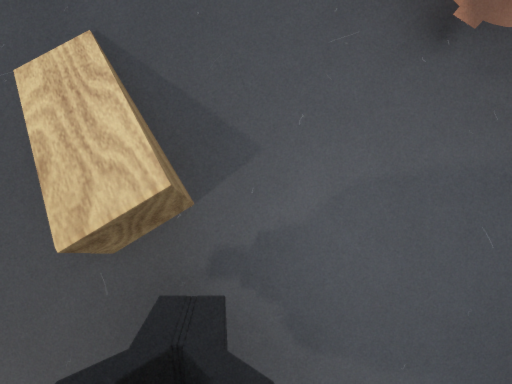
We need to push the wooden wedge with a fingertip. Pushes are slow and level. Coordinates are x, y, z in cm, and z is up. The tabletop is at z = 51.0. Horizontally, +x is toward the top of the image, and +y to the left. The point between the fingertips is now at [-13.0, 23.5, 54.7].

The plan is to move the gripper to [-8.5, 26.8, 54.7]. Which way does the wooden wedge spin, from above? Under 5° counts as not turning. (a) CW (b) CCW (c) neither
c
